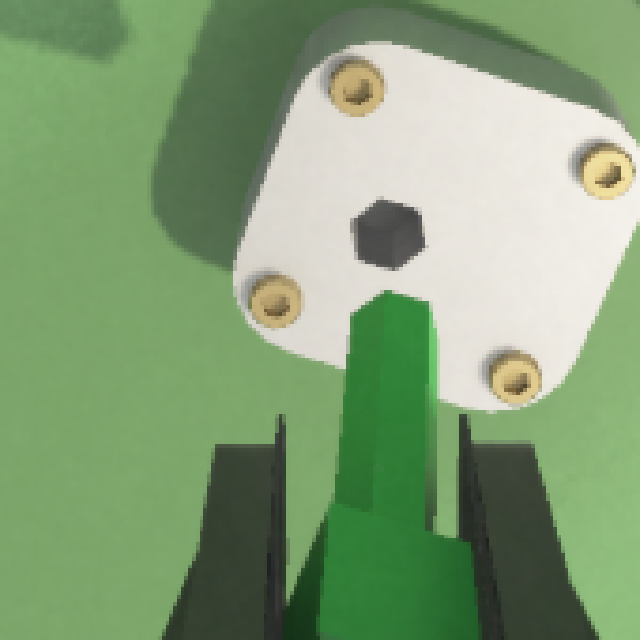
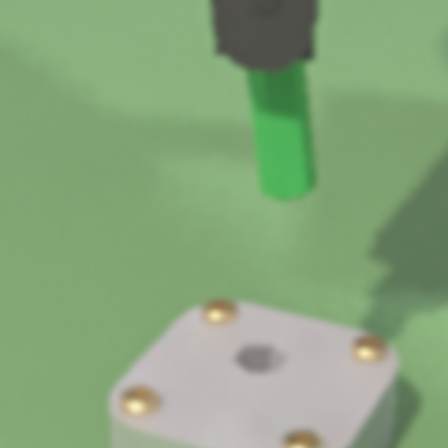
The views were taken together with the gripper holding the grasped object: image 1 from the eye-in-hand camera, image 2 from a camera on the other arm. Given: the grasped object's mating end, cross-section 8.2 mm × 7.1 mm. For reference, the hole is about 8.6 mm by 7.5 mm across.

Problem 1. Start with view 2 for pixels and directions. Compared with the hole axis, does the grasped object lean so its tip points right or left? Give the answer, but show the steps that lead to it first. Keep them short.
Tip at (289, 192)
10 mm back along its center line: (282, 124)
If it were straight, that would be at (292, 126)
The difference has a component of 9.9 px left
At about 7.33 px/mm, that's 9.9 / 7.33 = 1.4 mm
Its back end leans asin(1.4 / 10) = 8° that way, so its tip points right
=> right
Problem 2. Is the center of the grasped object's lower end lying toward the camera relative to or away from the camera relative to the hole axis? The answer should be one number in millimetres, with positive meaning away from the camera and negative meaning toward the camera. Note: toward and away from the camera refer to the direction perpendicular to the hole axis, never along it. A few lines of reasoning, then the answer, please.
View 2: tip at (289, 192), hole at (260, 358)
View 1: tip at (395, 323), hole at (388, 235)
Let g be the gap along the axis, d the offset away from view 2's camera, and s the offset to the right in view 2
s ≈ 3.6 mm
In view 2 it looks 23.4 mm out along the axis: 0.84 g + 0.55 d - 0.01 s = 23.4
In view 1 it looks 0.0 mm across the axis (right is positive): -1.0 d + 0.04 s = 0.0
Solving: g = 27.8 mm, d = 0.1 mm
=> 0.1
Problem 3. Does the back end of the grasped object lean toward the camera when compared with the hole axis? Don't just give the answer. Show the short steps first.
If it were straight, the grasped object would be seen about 64° from end-on
It's seen about 68° from end-on
Its back end leans 68 - 64 = 4° away from the camera, so its tip points toward the camera
=> no
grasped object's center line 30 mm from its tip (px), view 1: (382, 553)
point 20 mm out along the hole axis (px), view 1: (395, 319)
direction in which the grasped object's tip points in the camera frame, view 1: [0.08, -0.48, 0.87]
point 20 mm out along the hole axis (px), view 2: (263, 242)
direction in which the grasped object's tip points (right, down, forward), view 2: [0.10, 0.86, 0.49]
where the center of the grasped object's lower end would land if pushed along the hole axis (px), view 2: (284, 359)
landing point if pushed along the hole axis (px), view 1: (385, 203)
